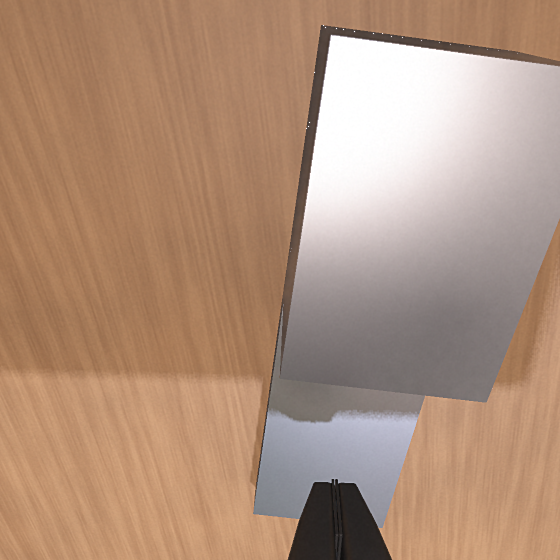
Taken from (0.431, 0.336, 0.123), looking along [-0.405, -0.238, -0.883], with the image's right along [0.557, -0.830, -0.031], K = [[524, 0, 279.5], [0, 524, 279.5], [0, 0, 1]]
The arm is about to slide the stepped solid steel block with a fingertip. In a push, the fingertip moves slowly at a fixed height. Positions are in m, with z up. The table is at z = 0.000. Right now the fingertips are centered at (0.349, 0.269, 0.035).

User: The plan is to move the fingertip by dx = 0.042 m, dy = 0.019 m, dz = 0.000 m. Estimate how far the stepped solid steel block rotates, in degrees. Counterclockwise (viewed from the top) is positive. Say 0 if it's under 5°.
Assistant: 0
